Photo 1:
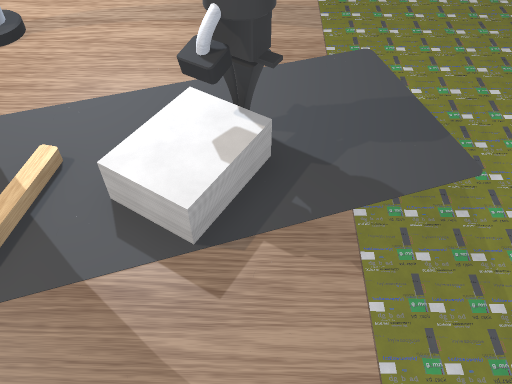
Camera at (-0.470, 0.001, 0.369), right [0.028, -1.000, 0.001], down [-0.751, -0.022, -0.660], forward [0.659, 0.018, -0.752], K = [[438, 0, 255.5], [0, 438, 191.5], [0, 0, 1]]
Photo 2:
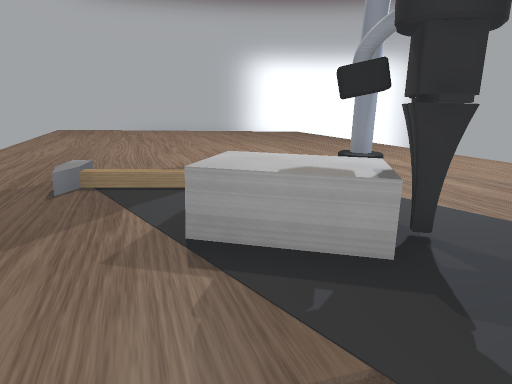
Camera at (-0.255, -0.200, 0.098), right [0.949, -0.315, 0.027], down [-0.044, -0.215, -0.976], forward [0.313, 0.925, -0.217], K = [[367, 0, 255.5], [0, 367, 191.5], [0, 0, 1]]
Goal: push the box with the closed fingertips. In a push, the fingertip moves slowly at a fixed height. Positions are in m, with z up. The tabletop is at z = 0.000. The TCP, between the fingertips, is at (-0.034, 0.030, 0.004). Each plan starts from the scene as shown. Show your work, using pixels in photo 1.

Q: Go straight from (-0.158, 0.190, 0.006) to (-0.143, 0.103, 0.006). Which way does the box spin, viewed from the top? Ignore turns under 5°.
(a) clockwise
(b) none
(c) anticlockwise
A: Center of mass: (191, 158)
Path: (92, 192) to (172, 184)
Looking along the push, its line passes 0.015 m right of the center of mass.
Pushing on the right turns it counterclockwise.
Answer: c

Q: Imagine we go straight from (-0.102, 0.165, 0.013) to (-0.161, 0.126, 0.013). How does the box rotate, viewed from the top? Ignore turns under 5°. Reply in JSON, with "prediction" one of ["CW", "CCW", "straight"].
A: Center of mass: (191, 158)
Path: (124, 153) to (147, 191)
Looking along the push, its line passes 0.058 m right of the center of mass.
Pushing on the right turns it counterclockwise.
Answer: {"prediction": "CCW"}

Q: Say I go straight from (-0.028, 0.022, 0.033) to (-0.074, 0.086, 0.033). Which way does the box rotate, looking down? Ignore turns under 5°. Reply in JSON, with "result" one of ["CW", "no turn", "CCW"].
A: Center of mass: (191, 158)
Path: (248, 102) to (193, 125)
Looking along the push, its line passes 0.043 m right of the center of mass.
Pushing on the right turns it counterclockwise.
Answer: {"result": "CCW"}

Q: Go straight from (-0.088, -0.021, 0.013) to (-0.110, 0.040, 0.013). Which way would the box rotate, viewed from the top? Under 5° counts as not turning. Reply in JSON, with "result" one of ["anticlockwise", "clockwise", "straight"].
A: Center of mass: (191, 158)
Path: (283, 148) to (230, 160)
The line of the push goes through the center of mass.
The fingertip meets that side 50° from head-on, so it slides along it, and the force ends up right of the center of mass.
That turns it counterclockwise.
Answer: {"result": "anticlockwise"}
